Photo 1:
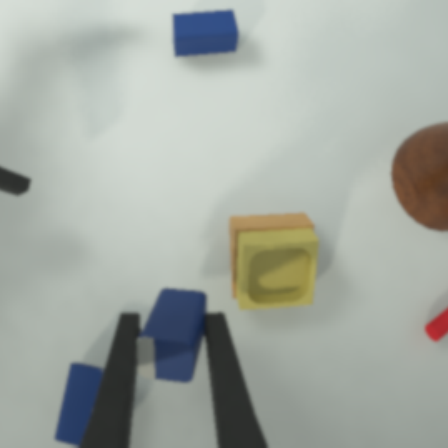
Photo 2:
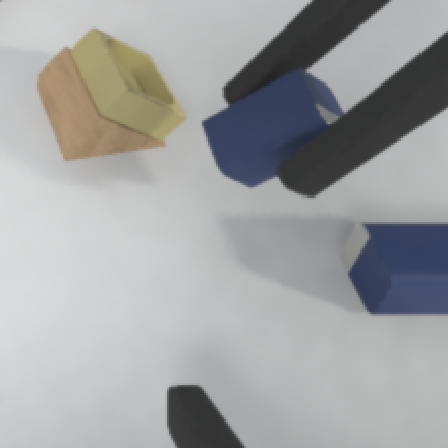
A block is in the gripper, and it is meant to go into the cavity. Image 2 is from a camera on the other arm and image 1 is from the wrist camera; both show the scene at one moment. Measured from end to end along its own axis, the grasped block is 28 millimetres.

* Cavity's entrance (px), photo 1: (279, 276)
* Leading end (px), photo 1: (183, 308)
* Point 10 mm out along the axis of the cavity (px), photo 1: (286, 290)
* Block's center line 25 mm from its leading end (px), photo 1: (167, 354)
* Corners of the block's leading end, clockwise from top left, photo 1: (159, 286), (207, 290), (207, 329), (160, 324)
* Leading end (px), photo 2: (226, 154)
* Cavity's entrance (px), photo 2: (139, 70)
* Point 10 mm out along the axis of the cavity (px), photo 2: (163, 47)
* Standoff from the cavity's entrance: 6.0 mm
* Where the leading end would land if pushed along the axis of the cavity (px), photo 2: (209, 168)
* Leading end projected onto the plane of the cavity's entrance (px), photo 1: (182, 299)
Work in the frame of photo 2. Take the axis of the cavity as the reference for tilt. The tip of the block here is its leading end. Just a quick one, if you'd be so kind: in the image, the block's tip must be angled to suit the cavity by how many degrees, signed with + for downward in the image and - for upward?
+10°
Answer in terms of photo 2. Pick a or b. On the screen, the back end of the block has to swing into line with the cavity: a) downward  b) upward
b
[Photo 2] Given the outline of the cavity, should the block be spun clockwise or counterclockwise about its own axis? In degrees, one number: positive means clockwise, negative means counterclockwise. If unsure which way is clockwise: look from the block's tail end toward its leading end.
0
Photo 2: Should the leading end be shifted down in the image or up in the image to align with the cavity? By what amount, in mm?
Up, 30.4 mm
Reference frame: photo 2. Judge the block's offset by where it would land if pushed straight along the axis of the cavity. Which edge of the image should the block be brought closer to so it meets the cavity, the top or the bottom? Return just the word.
top
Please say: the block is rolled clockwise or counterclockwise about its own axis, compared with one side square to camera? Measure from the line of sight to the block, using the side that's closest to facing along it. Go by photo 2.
Clockwise
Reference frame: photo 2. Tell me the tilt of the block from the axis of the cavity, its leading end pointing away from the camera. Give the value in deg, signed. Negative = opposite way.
5
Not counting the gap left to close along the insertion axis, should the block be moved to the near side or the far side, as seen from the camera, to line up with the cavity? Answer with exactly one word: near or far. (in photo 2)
far
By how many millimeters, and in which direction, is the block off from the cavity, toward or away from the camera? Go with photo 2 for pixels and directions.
13.5 mm toward the camera
